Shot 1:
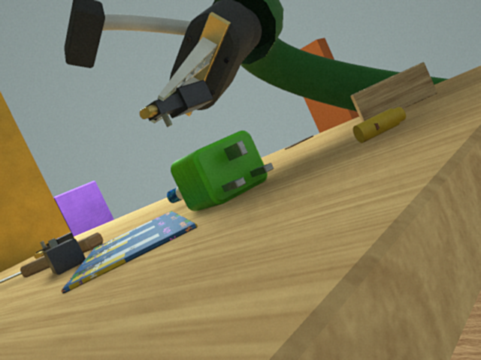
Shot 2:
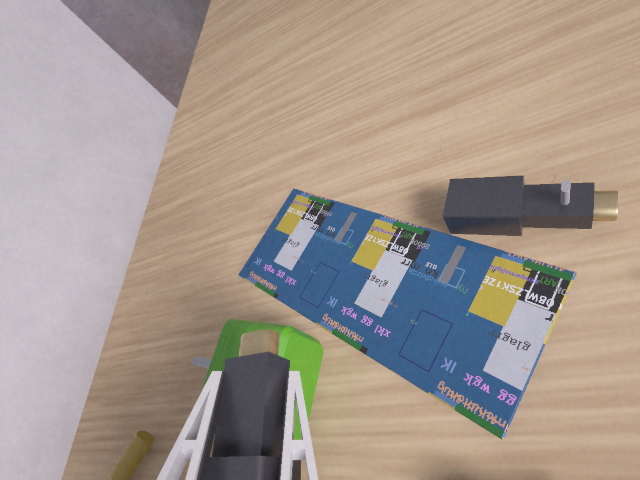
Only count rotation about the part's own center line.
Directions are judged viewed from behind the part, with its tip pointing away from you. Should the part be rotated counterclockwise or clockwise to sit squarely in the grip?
Clockwise
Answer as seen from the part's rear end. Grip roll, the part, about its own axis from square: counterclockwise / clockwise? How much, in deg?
Counterclockwise, 29°
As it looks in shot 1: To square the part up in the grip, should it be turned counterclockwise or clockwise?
Counterclockwise
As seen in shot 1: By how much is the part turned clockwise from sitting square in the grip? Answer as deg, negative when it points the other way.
29
